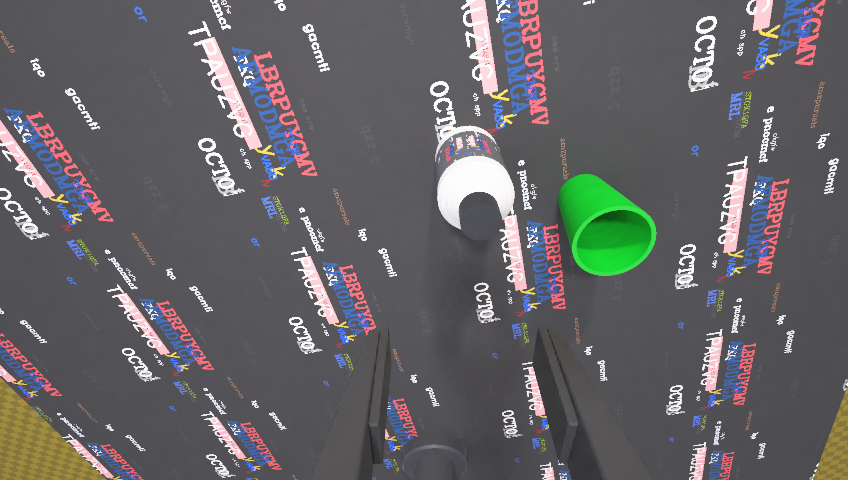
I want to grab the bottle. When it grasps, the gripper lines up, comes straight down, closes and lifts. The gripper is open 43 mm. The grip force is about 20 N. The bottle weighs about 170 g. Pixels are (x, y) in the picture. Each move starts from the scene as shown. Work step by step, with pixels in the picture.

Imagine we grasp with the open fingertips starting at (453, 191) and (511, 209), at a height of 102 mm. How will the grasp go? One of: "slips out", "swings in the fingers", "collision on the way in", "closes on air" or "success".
Way in: clear.
The fingers overlap it by 20 mm from their tips.
Width at the pads: 27 mm
Once gripped, the pads press on it head-on.
Weight: about 170 g
Center of mass: (471, 179), 7 mm horizontally from the middle of where it's gripped
The pads can hold that.
Answer: success

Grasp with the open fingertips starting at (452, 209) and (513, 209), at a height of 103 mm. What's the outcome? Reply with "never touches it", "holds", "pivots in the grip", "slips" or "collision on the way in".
Way in: clear.
The fingers overlap it by 19 mm from their tips.
Width at the pads: 28 mm
Once gripped, the pads press on it head-on.
Weight: about 170 g
Center of mass: (471, 179), 1 mm horizontally from the middle of where it's gripped
The pads can hold that.
Answer: holds

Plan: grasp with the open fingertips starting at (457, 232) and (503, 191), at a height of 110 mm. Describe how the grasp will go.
Way in: clear.
The fingers overlap it by 12 mm from their tips.
Width at the pads: 27 mm
Once gripped, the pads press on it head-on.
Weight: about 170 g
Center of mass: (471, 179), 1 mm horizontally from the middle of where it's gripped
The pads can hold that.
Answer: It's held firmly, and lifts cleanly.

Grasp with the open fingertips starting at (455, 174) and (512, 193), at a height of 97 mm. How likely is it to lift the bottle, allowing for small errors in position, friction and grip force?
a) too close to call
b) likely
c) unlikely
Way in: clear.
The fingers overlap it by 25 mm from their tips.
They meet a corner or a slope.
That's too steep for friction to hold.
Answer: c

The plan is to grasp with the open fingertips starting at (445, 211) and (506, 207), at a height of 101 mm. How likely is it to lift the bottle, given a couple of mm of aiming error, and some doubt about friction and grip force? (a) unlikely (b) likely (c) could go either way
Way in: clear.
The fingers overlap it by 21 mm from their tips.
Width at the pads: 29 mm
Once gripped, the pads press on it about 20° from head-on.
Weight: about 170 g
Center of mass: (471, 179), 1 mm horizontally from the middle of where it's gripped
The pads can hold that.
Answer: b
